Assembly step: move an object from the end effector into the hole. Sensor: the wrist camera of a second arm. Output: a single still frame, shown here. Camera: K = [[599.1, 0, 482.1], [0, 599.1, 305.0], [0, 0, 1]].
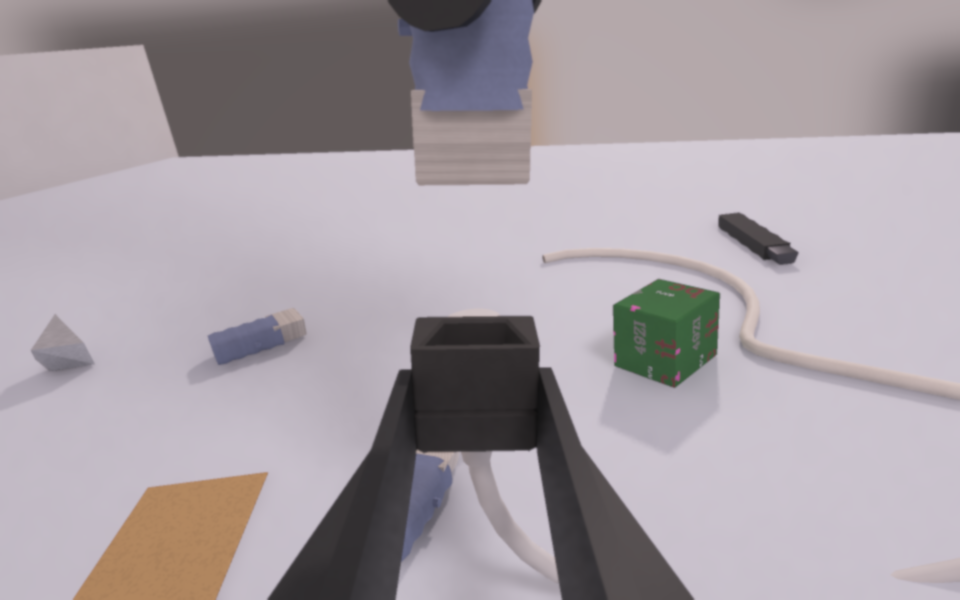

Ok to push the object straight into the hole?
Yes. It's lined up and straight, so slide it straight in.
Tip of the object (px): (472, 179)
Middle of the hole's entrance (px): (474, 331)
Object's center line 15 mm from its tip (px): (471, 88)
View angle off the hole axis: 64.6 degrees
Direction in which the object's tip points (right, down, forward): [0.01, 0.92, 0.38]
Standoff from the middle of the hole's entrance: 29.4 mm
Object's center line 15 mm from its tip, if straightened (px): (471, 88)
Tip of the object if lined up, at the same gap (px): (472, 179)
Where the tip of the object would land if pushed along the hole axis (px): (474, 331)
